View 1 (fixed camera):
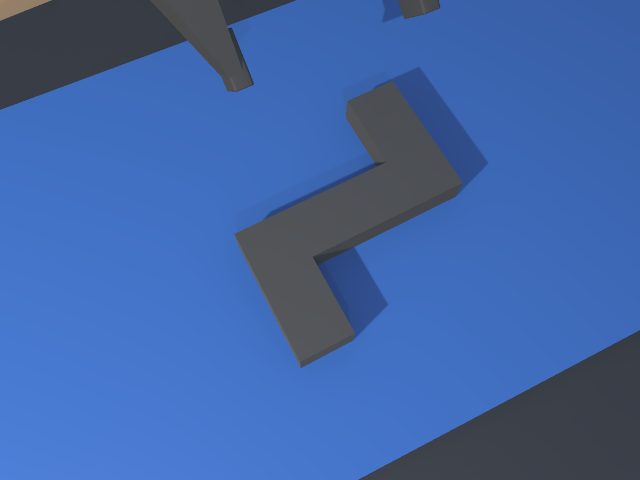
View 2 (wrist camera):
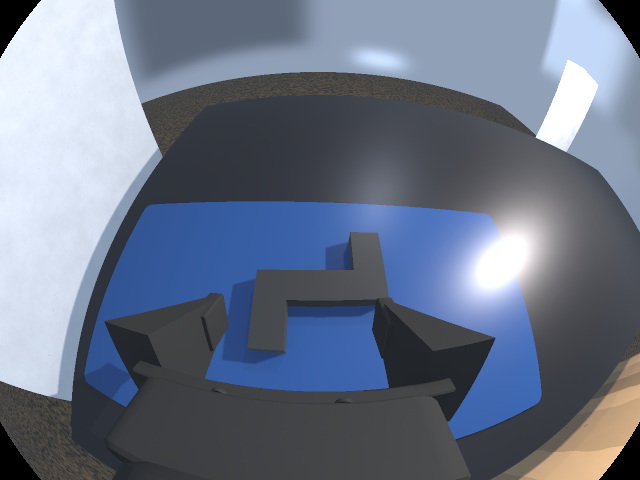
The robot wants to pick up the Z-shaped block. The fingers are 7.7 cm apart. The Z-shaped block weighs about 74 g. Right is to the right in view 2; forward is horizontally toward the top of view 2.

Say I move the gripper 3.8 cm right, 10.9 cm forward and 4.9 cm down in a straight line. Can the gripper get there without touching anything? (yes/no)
yes
